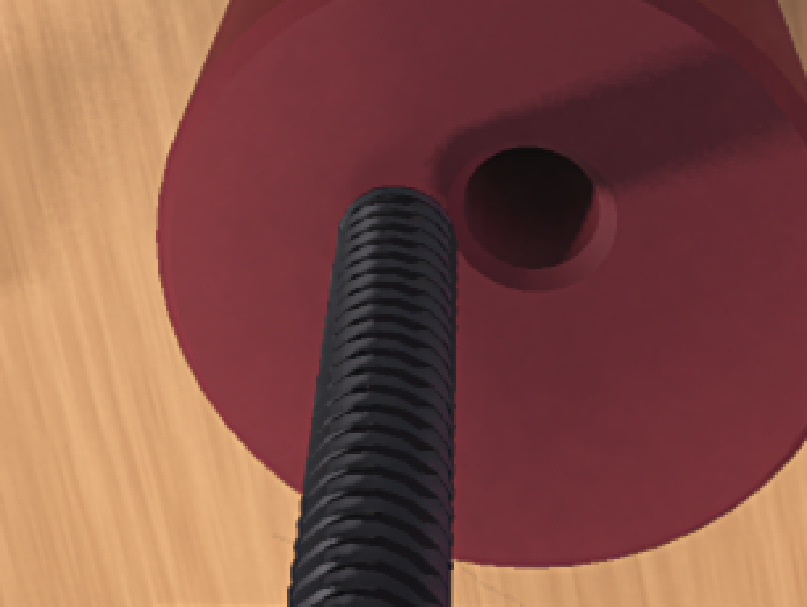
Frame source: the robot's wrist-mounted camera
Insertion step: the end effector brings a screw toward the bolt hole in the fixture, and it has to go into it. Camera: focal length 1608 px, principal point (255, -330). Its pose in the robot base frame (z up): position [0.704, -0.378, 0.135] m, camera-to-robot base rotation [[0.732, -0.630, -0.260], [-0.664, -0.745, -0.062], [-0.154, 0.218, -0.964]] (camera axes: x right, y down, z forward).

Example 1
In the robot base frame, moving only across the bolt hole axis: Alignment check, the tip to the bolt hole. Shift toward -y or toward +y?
-y

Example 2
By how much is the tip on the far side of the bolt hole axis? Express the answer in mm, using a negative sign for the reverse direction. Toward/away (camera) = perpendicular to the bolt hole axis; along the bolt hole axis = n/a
0

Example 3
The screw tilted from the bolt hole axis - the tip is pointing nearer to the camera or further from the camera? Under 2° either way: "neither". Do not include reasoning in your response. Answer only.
neither

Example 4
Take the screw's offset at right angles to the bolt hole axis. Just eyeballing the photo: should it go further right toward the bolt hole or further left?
It should go further right.

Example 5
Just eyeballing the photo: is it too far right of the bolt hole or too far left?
It's too far left.

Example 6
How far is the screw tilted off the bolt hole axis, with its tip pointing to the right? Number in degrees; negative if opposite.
-1

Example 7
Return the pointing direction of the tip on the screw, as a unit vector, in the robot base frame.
[-0.01, 0.03, -1.00]

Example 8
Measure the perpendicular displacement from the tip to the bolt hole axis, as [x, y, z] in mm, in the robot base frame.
[6.5, -5.8, 0.0]
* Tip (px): (397, 235)
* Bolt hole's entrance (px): (531, 216)
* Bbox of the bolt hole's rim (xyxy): [462, 154, 600, 277]
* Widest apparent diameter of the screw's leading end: 117 px
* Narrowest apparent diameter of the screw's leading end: 102 px
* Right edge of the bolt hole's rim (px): (600, 223)
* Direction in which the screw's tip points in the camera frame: [0.13, -0.23, 0.96]
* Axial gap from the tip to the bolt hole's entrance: 4 mm
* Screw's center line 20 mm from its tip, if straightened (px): (371, 442)
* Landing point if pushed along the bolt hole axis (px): (401, 205)
